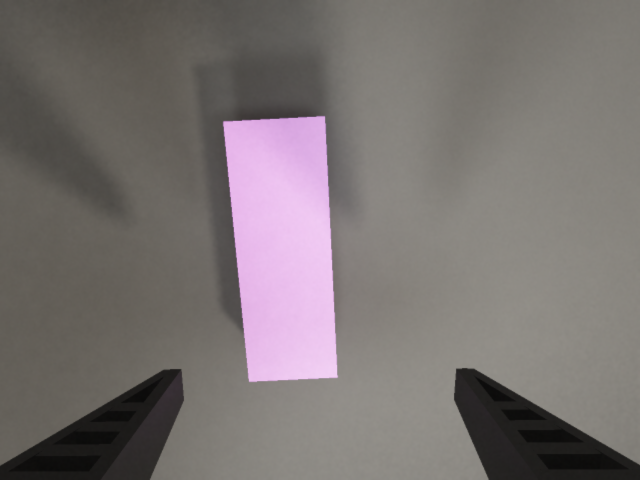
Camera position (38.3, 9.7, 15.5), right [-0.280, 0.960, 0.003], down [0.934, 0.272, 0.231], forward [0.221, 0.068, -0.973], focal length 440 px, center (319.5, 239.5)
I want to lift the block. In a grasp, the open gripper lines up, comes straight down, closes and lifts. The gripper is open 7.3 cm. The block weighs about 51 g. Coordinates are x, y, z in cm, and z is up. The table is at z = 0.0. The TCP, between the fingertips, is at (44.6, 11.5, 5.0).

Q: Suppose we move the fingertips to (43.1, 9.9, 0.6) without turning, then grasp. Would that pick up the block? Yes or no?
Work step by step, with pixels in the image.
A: Open fingertips: (184, 270) and (389, 270)
Their height above the table: 0.6 cm
Way in: clear.
The fingers overlap it by 1.7 cm from their tips.
Width at the pads: 2.9 cm
Once gripped, the pads press on it head-on.
Weight: about 51 g
Center of mass: (286, 249), 0.9 cm horizontally from the middle of where it's gripped
The pads can hold that.
Answer: Yes

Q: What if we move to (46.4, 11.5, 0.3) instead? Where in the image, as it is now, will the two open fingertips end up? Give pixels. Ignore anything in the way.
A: (209, 359) and (401, 358)
